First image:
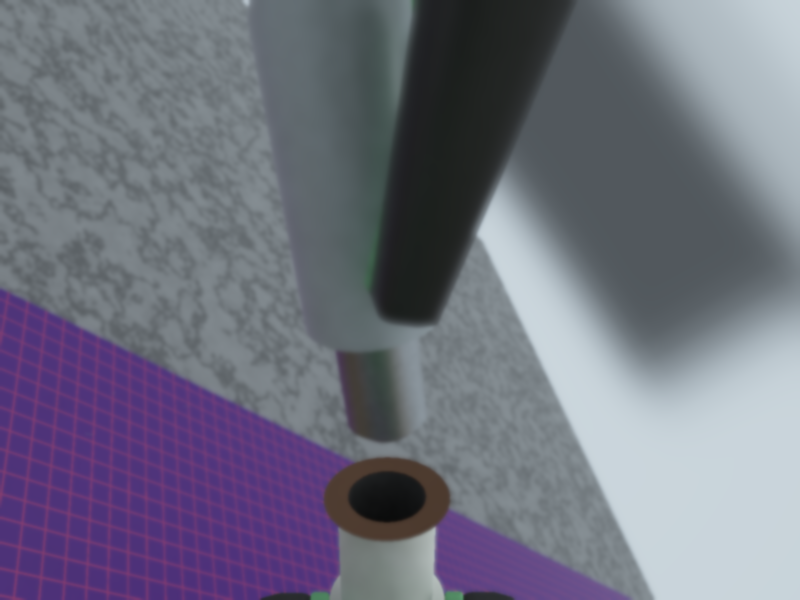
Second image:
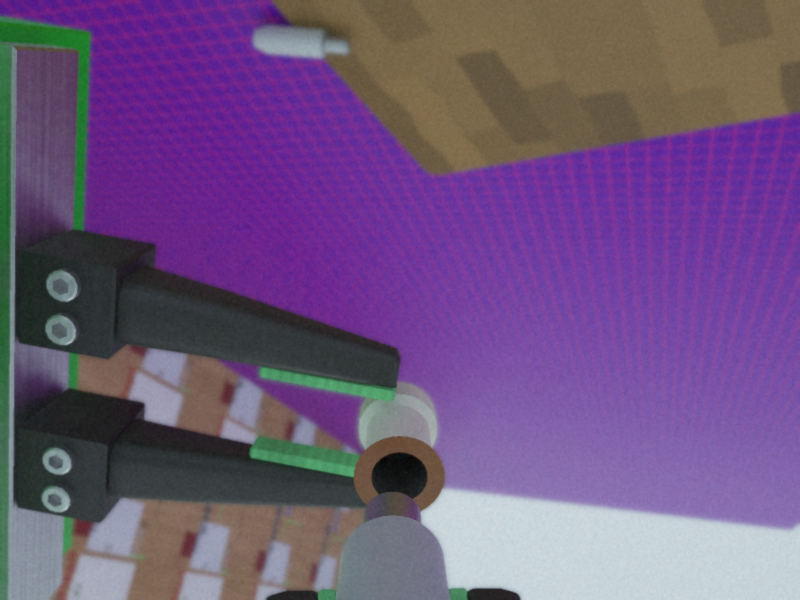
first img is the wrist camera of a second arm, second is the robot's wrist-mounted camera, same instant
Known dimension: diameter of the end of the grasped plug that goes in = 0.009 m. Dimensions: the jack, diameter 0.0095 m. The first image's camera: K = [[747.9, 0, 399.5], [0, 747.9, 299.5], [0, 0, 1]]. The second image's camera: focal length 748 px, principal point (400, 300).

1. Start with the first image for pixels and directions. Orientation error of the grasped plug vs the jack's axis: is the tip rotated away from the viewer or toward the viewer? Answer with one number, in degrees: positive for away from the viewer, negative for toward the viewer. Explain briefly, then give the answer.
If it were straight, the grasped plug would be seen about 55° from end-on
It's seen about 54° from end-on
Its rear end leans 55 - 54 = 1° toward the viewer, so its tip points away from the viewer
So: 1
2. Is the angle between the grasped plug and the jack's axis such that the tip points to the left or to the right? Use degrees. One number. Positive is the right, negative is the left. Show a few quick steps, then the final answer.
Tip at (388, 425)
30 mm back along its center line: (351, 169)
If it were straight, that would be at (388, 165)
The difference has a component of 36.8 px to the left
At about 10.45 px/mm, that's 36.8 / 10.45 = 3.5 mm
Its rear end leans asin(3.5 / 30) = 7° that way, so its tip points to the right
So: 7
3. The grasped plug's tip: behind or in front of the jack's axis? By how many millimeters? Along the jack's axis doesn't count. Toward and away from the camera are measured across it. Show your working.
The first image: tip at (388, 425), jack at (387, 496)
The second image: tip at (392, 515), jack at (399, 477)
Let g be the gap along the axis, d the offset away from the first image's camera, and s the offset to the right in the first image
s ≈ 0.1 mm
In the first image it looks 7.7 mm out along the axis: 0.77 g + 0.64 d = 7.7
In the second image it looks -1.3 mm across the axis (right is positive): 0.98 d - 0.19 s = -1.3
Solving: g = 11.1 mm, d = -1.3 mm
So: 1.3 mm in front
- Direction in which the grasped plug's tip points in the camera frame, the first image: [0.11, 0.89, 0.44]
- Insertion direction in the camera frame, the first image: [-0.01, 0.91, 0.42]
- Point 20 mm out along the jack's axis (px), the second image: (401, 551)
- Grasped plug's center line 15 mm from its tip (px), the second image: (392, 568)
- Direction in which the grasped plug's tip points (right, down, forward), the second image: [-0.01, -0.19, 0.98]
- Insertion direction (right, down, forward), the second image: [-0.02, -0.31, 0.95]
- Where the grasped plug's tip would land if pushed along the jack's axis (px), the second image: (391, 476)
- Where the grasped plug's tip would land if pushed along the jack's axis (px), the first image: (388, 503)
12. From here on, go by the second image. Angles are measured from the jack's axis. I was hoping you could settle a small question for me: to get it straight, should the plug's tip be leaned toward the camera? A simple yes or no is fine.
Yes
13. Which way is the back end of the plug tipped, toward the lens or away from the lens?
Toward the lens
